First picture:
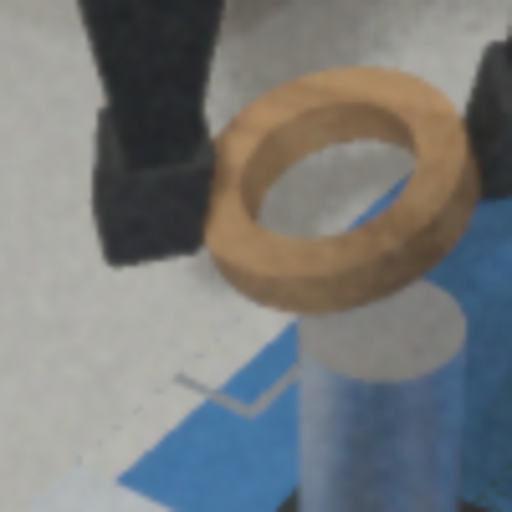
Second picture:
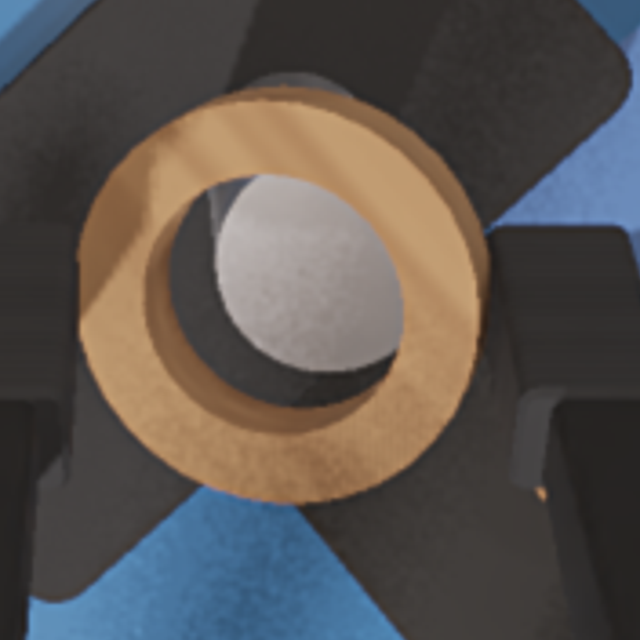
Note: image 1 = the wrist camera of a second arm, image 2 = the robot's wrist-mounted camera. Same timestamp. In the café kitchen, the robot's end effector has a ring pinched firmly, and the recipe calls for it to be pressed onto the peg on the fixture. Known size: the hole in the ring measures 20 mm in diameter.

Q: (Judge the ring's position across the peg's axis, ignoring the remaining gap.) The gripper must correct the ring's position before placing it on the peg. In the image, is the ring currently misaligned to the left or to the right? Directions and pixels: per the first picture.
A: To the left
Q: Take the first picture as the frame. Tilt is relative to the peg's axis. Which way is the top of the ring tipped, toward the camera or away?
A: toward
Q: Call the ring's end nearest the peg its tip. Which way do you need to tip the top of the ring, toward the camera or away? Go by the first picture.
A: away
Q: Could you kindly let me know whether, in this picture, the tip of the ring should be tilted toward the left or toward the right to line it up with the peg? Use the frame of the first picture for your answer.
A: The tip should be tilted toward the left.
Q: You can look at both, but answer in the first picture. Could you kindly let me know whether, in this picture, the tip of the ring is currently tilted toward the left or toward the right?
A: The tip is tilted toward the right.
